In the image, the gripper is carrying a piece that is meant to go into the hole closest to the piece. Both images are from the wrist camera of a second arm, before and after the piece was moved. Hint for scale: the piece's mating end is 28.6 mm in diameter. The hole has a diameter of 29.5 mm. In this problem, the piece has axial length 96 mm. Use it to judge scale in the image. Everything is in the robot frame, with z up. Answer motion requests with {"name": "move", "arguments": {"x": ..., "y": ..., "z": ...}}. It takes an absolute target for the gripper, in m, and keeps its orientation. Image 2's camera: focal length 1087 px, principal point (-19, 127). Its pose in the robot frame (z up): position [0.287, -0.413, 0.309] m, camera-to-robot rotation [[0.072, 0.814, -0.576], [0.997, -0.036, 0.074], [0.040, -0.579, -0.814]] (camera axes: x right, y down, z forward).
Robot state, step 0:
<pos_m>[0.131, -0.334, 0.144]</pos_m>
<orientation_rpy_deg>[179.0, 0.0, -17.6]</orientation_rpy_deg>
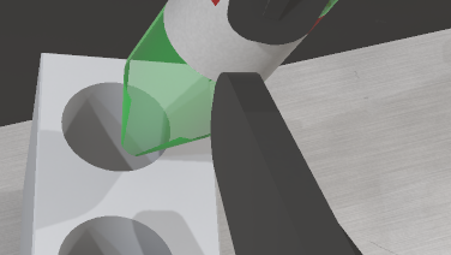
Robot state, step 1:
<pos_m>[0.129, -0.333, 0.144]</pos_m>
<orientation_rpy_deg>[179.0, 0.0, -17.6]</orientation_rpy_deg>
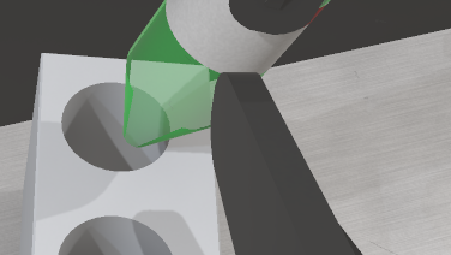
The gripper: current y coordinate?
-0.333

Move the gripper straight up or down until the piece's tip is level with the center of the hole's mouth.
{"name": "move", "arguments": {"x": 0.129, "y": -0.333, "z": 0.140}}

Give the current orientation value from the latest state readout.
[179.0, 0.0, -17.6]

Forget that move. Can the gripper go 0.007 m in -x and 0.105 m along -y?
{"name": "move", "arguments": {"x": 0.122, "y": -0.438, "z": 0.144}}
